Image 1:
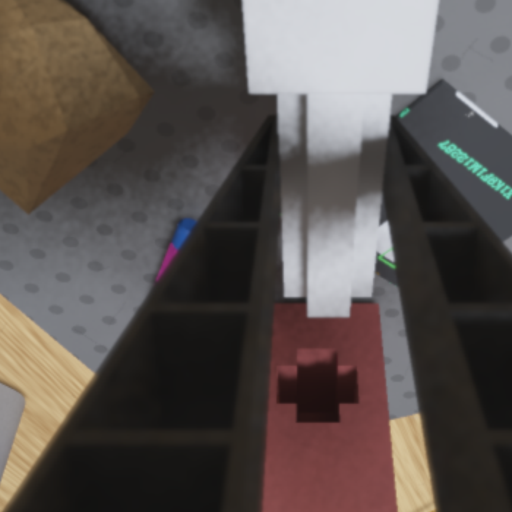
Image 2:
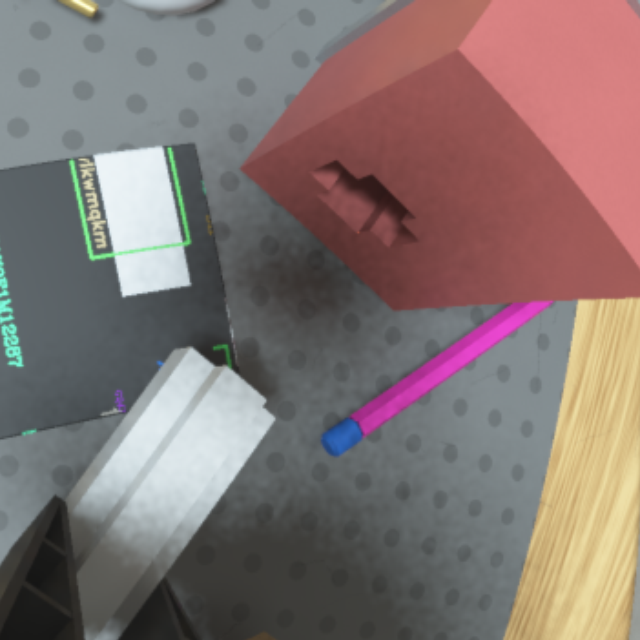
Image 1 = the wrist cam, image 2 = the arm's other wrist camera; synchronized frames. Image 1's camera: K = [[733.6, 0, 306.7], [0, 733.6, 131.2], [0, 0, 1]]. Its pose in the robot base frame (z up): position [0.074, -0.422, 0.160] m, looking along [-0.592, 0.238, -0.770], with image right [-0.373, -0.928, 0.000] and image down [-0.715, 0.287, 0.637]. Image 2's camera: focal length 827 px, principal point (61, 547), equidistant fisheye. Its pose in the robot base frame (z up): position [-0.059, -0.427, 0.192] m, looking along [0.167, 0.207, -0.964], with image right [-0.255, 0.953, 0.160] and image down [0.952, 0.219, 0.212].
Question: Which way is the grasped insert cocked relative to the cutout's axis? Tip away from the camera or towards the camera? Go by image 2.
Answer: Away
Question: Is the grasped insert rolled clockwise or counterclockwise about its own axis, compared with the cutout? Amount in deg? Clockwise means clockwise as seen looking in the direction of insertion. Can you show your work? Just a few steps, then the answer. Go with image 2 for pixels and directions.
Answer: Across its tip, its midline runs from (182, 348) to (265, 417)
Matched to the cutout, that would run from (182, 348) to (265, 417)
So it's rolled about 0°
Answer: 0 deg
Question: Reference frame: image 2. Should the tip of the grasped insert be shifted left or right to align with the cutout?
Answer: Right
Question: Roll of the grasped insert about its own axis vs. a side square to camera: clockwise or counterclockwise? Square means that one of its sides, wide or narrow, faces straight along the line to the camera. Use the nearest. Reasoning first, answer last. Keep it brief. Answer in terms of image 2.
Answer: Across its tip, its midline runs from (182, 348) to (265, 417)
Square to the camera, that would run from (178, 350) to (270, 416)
So it's rolled about 17° clockwise
Answer: Clockwise
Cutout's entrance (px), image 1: (317, 384)
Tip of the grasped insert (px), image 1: (327, 280)
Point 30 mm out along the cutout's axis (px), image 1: (318, 326)
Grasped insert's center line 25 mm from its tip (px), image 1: (329, 217)
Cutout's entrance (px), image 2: (364, 205)
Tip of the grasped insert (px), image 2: (224, 383)
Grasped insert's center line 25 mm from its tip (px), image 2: (153, 482)
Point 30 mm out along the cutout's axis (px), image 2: (290, 308)
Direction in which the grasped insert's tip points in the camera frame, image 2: [0.59, -0.81, -0.04]
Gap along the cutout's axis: 51.9 mm
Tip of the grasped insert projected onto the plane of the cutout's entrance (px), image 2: (359, 197)
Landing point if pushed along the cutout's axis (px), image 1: (324, 387)
